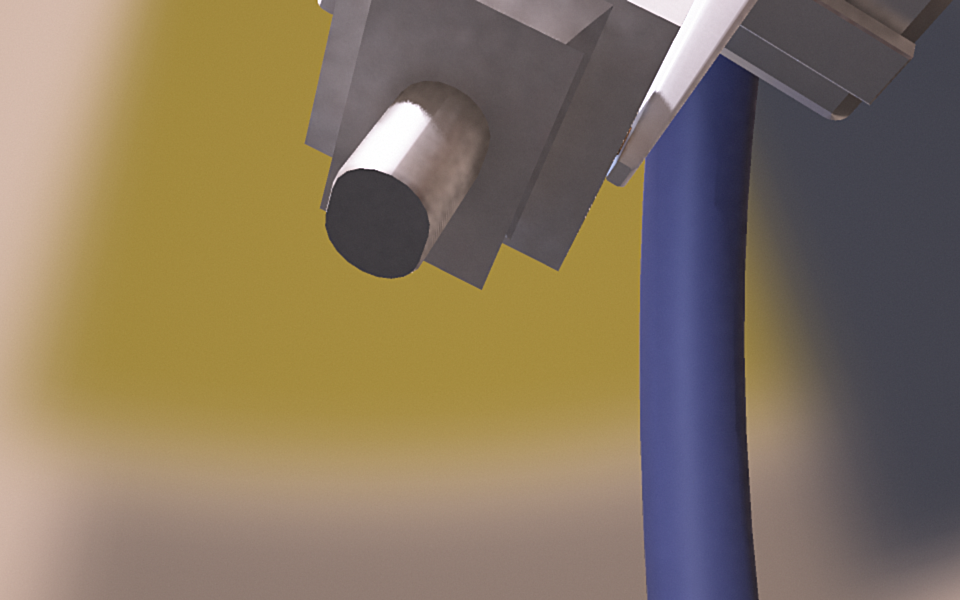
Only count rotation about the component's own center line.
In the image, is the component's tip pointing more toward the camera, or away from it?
Toward

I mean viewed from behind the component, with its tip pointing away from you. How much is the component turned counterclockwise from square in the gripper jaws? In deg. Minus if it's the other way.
-7

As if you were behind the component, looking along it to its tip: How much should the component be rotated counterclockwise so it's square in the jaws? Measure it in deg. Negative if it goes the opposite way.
7

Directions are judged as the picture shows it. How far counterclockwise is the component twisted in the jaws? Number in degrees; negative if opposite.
7

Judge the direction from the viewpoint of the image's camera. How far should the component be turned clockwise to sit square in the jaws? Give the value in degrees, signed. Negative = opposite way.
7
